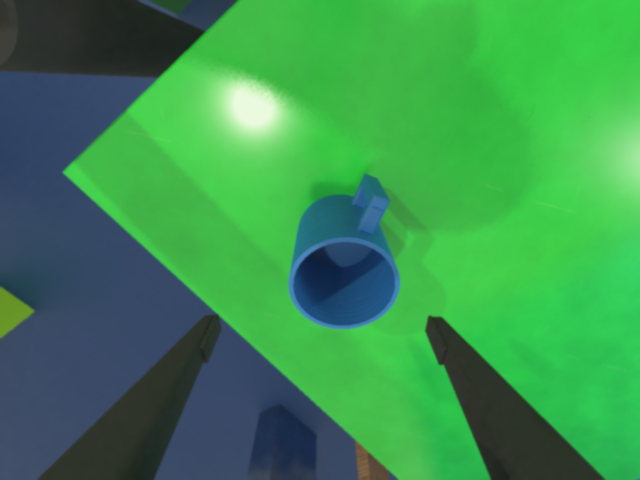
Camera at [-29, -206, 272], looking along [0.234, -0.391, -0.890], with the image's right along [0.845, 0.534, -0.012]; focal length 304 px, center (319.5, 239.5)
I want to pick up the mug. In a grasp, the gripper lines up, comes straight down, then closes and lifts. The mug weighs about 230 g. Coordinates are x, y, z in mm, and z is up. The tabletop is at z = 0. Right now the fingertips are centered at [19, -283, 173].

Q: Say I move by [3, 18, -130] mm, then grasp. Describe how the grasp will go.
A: It's held firmly, and lifts cleanly.

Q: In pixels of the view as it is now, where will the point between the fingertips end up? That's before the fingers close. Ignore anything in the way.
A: [339, 194]
